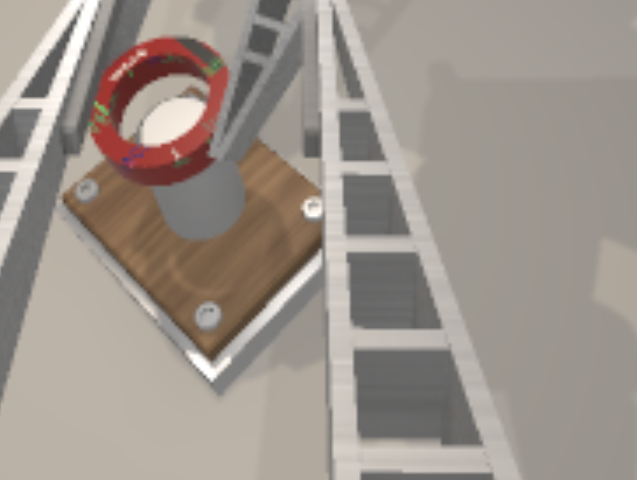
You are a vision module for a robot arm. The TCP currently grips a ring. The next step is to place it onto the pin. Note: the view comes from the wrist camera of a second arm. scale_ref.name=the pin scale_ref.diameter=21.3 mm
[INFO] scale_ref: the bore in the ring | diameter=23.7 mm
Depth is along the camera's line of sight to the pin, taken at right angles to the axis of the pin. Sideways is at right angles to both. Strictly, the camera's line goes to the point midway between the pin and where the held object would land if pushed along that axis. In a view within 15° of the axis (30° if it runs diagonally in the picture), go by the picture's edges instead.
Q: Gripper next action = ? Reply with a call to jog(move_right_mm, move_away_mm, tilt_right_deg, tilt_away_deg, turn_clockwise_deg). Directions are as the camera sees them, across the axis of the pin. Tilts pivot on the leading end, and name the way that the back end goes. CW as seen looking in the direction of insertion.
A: jog(0.8, -1.9, 5, 3, 0)
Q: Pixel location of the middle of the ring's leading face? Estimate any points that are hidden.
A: (169, 118)
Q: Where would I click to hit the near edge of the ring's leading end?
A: (192, 178)
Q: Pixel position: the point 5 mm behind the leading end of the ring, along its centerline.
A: (163, 107)
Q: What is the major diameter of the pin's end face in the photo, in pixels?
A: 75
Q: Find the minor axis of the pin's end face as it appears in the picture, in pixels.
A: 59
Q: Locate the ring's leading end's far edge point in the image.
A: (149, 65)
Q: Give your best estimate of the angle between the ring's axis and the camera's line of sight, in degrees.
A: 36
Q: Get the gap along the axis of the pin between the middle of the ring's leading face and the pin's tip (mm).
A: 1.8
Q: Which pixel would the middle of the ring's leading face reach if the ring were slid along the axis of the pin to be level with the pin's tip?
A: (171, 123)
